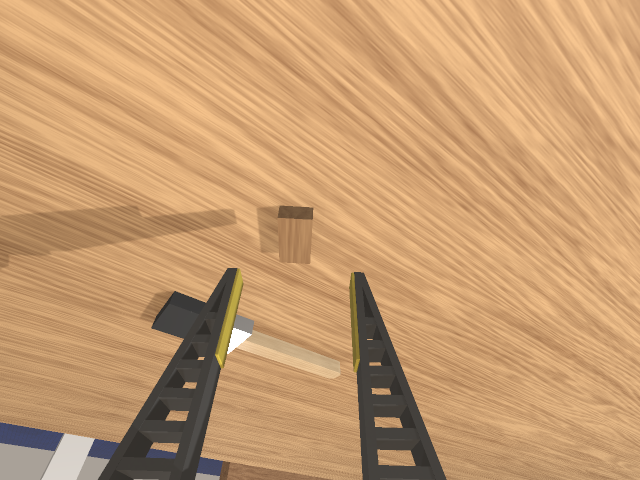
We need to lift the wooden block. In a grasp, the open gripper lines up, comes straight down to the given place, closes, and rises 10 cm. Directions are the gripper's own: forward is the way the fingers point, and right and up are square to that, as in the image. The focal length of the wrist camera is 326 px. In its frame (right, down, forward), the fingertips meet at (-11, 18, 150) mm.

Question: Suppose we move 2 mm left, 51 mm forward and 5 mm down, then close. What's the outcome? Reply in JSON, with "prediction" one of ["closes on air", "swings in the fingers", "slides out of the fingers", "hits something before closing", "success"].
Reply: {"prediction": "success"}

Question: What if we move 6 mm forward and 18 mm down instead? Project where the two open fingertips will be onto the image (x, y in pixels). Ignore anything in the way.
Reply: (249, 288) and (346, 291)

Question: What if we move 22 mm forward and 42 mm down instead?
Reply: (258, 291) and (342, 294)

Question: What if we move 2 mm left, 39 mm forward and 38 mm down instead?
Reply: (259, 264) and (339, 267)

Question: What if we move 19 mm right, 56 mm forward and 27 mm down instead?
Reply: (294, 235) and (372, 238)

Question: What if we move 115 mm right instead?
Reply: (490, 284) and (598, 287)

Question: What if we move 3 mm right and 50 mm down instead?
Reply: (259, 331) and (347, 334)

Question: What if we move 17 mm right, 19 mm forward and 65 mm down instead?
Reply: (289, 318) and (366, 320)

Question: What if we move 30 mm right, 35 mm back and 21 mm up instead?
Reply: (301, 321) and (449, 326)
